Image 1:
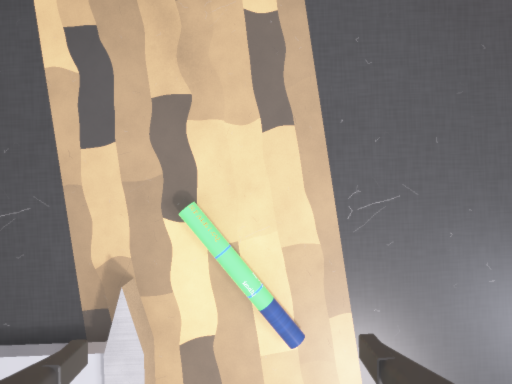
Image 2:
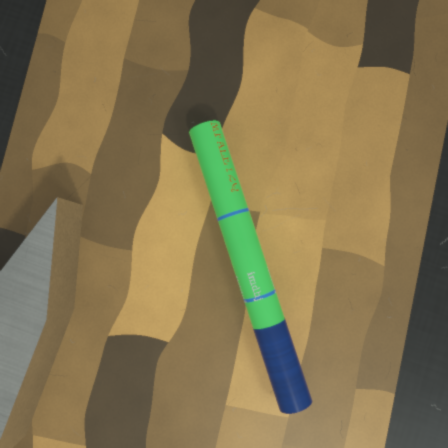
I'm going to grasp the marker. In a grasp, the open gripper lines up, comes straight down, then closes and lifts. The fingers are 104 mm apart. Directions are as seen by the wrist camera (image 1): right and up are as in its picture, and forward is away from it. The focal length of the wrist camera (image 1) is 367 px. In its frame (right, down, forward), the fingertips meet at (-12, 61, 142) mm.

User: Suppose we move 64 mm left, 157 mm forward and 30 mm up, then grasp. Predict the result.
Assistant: A finger catches its edge, and pushes it aside.

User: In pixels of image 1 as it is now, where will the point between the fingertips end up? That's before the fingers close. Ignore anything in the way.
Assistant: (161, 229)

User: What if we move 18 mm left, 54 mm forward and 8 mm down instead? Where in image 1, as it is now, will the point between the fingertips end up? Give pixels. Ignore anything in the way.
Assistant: (199, 320)

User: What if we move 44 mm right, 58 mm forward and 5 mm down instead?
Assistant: (314, 312)
